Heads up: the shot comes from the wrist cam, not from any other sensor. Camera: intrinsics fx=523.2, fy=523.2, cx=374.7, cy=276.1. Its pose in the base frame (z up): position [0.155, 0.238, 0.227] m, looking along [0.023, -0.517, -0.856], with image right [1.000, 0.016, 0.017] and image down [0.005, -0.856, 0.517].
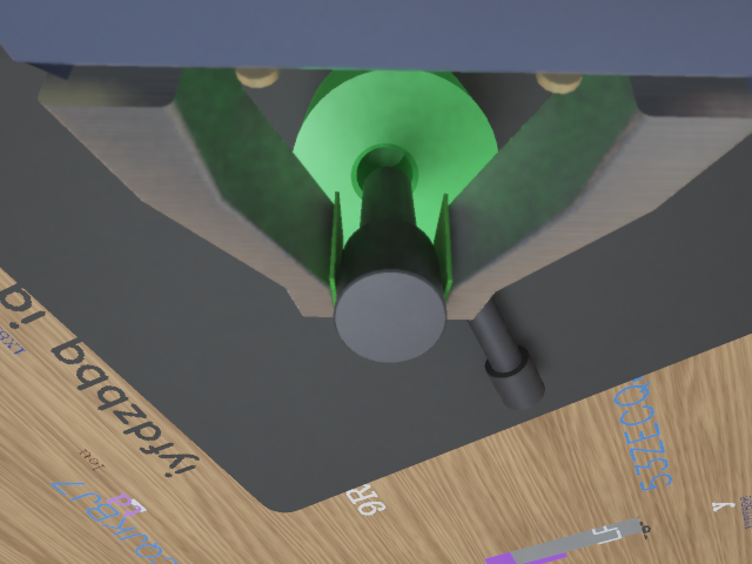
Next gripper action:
It's lined up and straight, so push it straight in.
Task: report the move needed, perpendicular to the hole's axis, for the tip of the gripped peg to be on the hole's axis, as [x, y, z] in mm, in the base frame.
[-0.6, 1.1, 0.0]
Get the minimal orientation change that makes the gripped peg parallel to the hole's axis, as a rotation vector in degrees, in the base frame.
[1, 2, 0]
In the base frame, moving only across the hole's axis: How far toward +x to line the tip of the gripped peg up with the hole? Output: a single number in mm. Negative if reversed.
-0.6
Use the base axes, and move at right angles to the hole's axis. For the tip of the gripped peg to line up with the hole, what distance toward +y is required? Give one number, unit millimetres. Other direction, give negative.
1.1
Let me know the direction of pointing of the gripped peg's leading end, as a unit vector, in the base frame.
[0.03, -0.01, -1.00]
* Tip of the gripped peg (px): [387, 190]
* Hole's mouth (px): [384, 176]
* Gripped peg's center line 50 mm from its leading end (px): [388, 259]
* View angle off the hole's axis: 20 deg
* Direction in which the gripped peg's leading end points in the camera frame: [0.01, -0.51, 0.86]
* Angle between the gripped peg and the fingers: 56 deg
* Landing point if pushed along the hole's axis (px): [386, 179]
